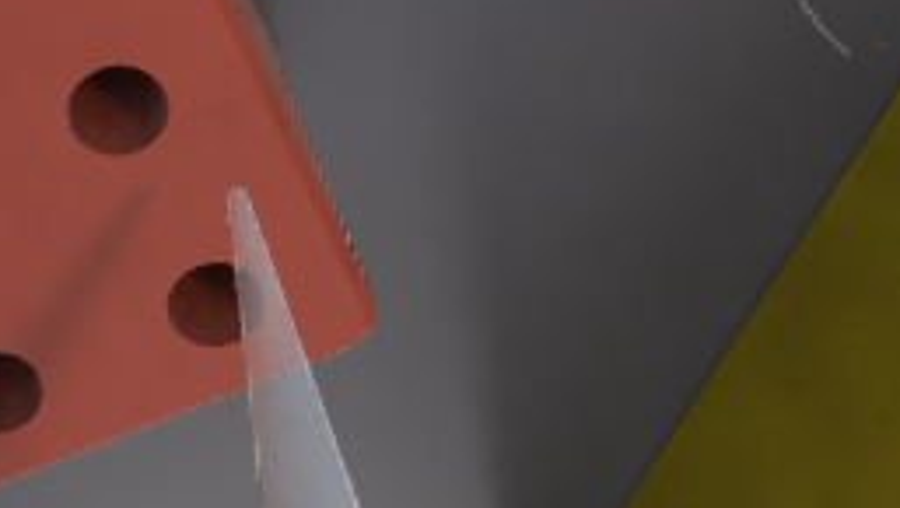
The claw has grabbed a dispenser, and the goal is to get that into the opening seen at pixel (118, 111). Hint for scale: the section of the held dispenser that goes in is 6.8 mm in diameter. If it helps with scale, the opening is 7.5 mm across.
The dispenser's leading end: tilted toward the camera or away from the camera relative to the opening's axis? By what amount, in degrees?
Toward, 5°
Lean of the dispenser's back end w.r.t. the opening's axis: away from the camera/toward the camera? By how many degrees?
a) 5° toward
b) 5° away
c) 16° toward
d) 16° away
b
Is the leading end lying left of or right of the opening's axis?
Right
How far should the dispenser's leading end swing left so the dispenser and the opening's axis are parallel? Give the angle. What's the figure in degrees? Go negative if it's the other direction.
3
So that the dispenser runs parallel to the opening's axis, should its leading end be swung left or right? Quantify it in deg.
Left, 3°
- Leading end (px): x=237, y=195
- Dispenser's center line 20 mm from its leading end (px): x=287, y=412
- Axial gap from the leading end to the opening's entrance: 11.8 mm
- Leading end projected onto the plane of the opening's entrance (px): x=209, y=106
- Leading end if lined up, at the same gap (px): x=138, y=200
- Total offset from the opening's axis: 6.7 mm
